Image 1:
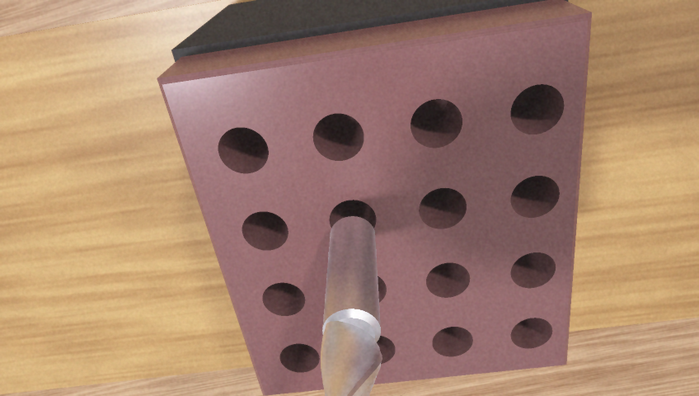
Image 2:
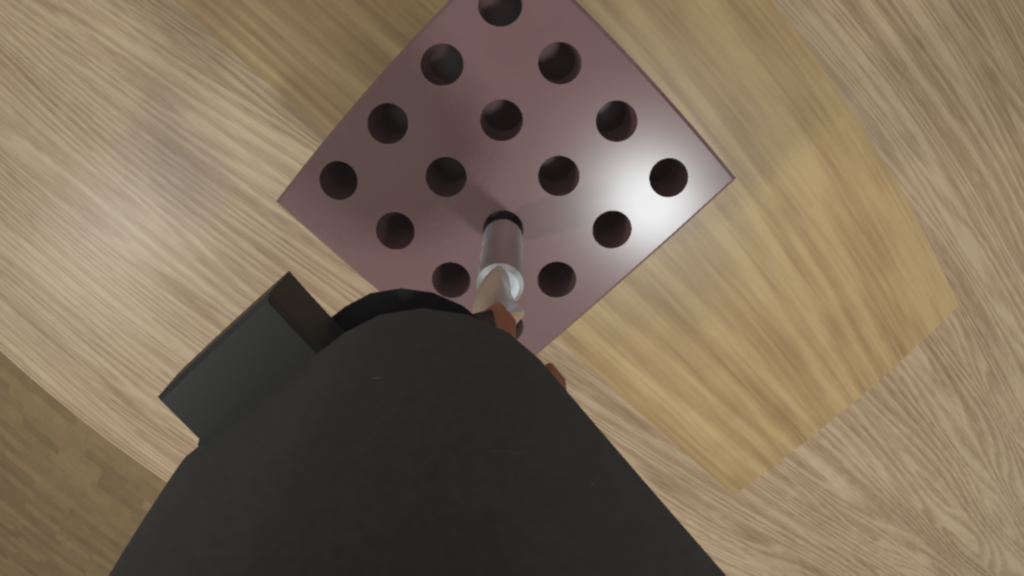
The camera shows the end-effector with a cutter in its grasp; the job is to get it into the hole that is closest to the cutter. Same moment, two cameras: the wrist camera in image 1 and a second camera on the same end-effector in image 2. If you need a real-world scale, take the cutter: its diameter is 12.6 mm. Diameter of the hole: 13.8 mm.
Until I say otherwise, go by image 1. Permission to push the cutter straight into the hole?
Yes. It's lined up and straight, so push it straight in.
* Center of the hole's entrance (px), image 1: (352, 220)
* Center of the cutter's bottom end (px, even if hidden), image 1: (352, 233)
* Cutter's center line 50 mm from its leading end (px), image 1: (351, 371)
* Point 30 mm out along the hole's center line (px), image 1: (353, 285)
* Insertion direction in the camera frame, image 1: [0.00, -0.49, 0.87]
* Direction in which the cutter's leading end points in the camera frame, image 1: [0.01, -0.49, 0.87]
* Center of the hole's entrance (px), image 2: (503, 229)
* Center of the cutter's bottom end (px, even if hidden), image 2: (502, 236)
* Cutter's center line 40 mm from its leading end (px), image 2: (499, 286)
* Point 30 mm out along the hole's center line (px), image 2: (500, 262)
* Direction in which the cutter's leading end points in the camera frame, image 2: [0.00, -0.42, 0.91]
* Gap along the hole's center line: 6.9 mm
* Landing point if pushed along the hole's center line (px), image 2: (503, 229)
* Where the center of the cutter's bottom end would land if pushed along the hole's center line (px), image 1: (352, 220)
